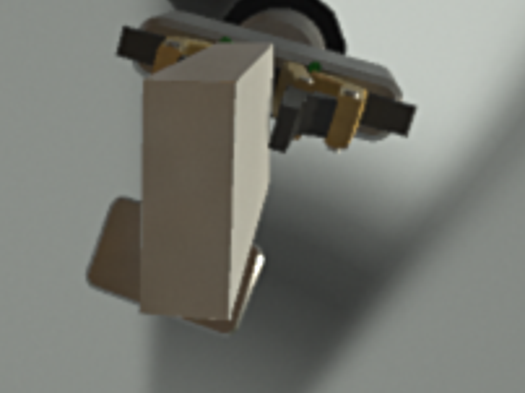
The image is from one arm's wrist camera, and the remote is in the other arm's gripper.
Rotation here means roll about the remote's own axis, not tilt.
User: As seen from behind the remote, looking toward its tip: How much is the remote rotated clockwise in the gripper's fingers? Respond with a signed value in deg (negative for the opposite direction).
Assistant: 14

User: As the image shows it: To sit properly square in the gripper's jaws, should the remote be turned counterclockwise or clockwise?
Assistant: clockwise
